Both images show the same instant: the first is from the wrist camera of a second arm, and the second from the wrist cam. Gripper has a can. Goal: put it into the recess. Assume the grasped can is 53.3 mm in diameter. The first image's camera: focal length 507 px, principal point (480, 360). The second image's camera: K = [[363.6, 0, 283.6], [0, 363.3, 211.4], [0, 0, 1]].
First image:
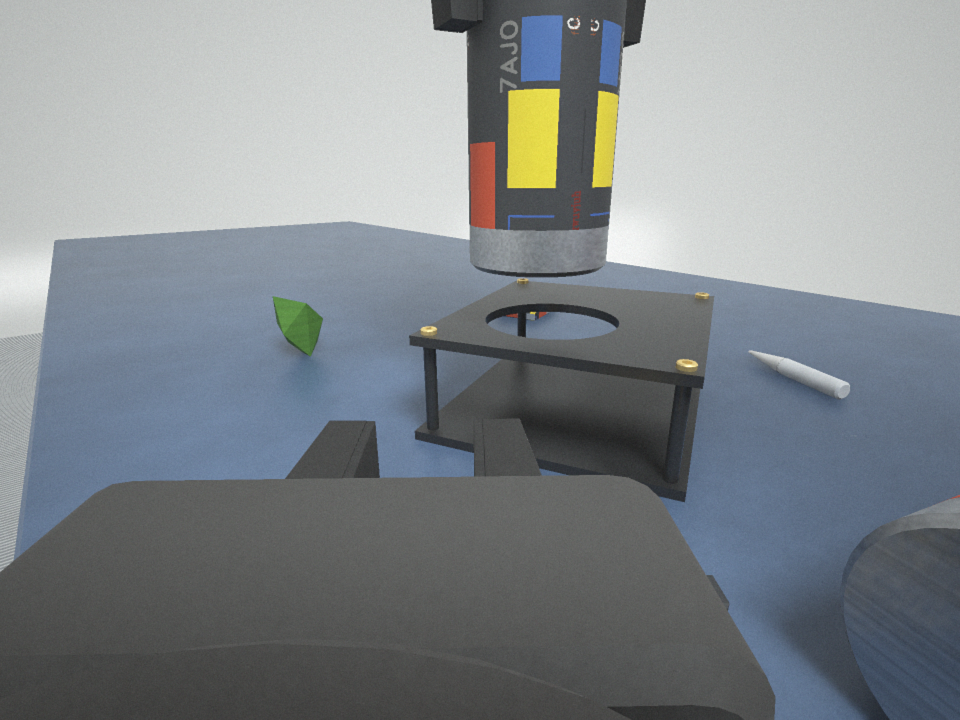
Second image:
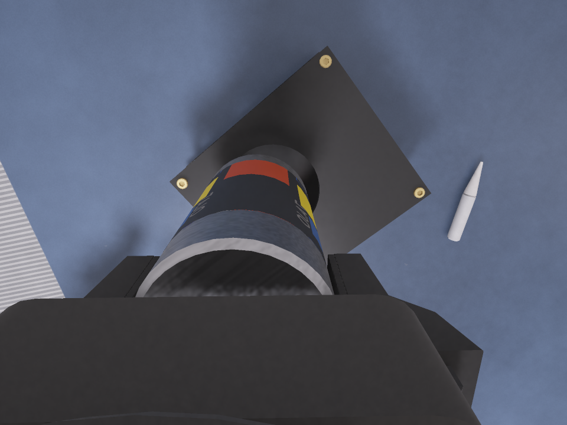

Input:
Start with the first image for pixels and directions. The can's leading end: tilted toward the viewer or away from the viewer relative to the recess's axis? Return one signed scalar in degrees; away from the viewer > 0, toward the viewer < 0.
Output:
0
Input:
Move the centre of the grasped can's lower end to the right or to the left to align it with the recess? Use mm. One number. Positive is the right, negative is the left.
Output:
7
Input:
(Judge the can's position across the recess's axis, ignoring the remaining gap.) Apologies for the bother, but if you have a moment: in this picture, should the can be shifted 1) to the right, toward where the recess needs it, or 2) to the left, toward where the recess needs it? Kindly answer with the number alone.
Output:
1
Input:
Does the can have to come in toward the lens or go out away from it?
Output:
out
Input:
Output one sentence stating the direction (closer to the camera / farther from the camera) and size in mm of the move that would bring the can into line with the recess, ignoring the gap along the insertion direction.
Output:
Move it 4 mm farther from the camera.
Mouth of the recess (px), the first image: (551, 319)
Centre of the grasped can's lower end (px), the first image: (536, 265)
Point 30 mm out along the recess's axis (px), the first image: (554, 246)
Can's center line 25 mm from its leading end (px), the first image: (538, 199)
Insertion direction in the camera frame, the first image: [0.01, 0.94, 0.35]
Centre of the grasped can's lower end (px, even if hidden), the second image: (257, 203)
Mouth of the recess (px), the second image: (272, 191)
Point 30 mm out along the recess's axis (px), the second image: (272, 207)
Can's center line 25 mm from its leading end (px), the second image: (254, 220)
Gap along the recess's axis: 23 mm
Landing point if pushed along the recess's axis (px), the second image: (259, 191)
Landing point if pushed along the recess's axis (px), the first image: (535, 321)
